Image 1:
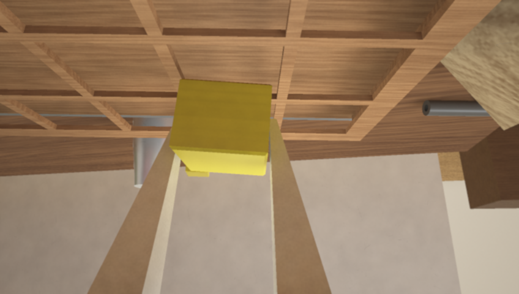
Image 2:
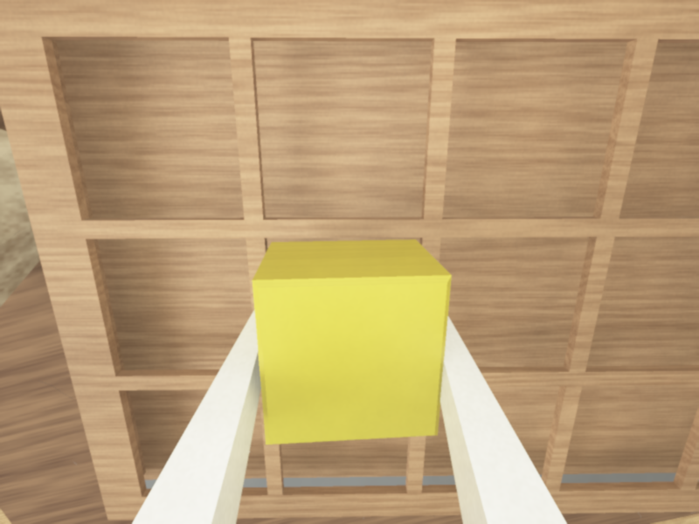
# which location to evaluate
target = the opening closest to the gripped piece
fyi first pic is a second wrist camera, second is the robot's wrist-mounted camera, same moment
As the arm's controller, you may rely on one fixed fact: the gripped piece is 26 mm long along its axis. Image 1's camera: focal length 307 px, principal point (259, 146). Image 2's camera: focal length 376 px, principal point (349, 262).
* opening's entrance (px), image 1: (230, 76)
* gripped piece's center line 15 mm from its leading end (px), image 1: (226, 136)
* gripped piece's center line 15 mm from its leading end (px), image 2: (349, 336)
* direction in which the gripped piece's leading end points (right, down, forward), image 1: [0.07, -0.95, 0.30]
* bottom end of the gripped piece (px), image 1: (229, 100)
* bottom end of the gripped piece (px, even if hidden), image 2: (344, 305)
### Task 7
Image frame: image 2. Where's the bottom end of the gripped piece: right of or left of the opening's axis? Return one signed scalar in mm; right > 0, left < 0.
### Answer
0.1
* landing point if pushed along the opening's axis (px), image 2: (344, 292)
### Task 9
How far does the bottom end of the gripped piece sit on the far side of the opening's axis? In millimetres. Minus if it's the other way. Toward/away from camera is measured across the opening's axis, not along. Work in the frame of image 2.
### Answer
-4.9
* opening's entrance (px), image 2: (344, 310)
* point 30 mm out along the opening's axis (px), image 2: (344, 380)
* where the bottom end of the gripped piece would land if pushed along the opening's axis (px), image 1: (230, 82)
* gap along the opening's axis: 8.0 mm
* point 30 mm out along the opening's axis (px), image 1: (226, 150)
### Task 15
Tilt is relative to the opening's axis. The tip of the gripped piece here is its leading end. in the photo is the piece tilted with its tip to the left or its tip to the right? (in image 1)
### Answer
right
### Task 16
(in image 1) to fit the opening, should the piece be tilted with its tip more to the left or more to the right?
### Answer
left
